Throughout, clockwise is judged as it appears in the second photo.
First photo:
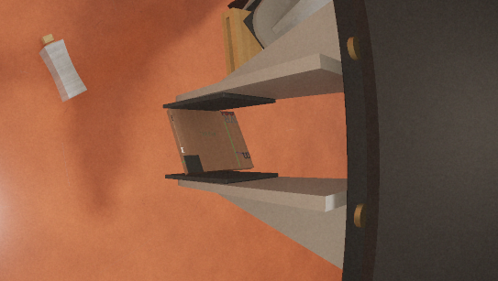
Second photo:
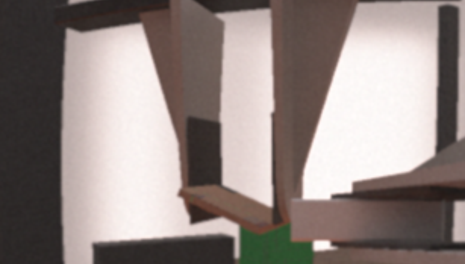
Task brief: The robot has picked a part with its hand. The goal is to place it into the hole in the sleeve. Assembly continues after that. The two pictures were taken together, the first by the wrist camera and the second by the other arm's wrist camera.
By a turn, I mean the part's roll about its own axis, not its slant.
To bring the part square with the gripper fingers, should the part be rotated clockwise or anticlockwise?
Anticlockwise
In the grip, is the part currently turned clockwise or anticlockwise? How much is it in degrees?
24° clockwise
